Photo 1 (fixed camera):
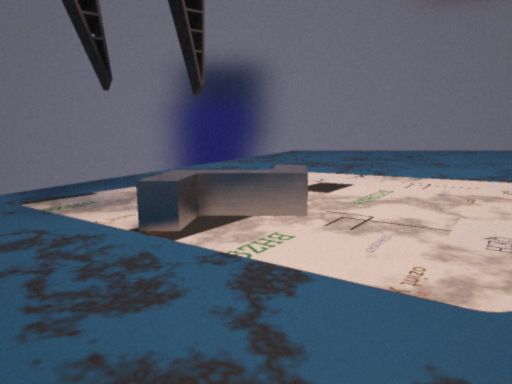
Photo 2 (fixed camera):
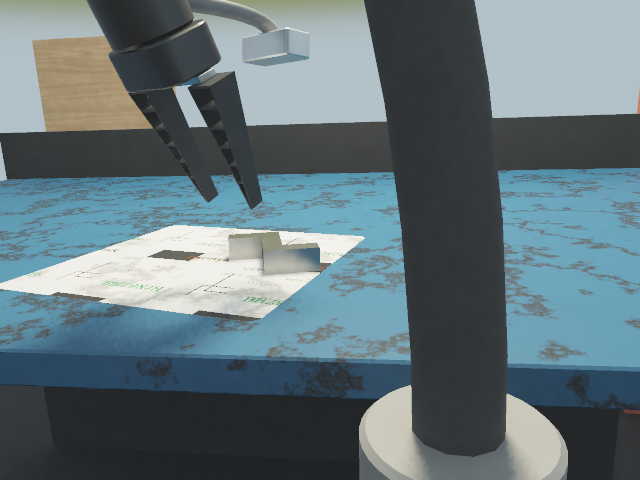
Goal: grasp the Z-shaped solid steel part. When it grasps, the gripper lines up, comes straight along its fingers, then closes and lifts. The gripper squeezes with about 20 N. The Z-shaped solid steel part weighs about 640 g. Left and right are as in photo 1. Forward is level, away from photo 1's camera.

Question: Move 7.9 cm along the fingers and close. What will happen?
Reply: It slips out as the fingers close.
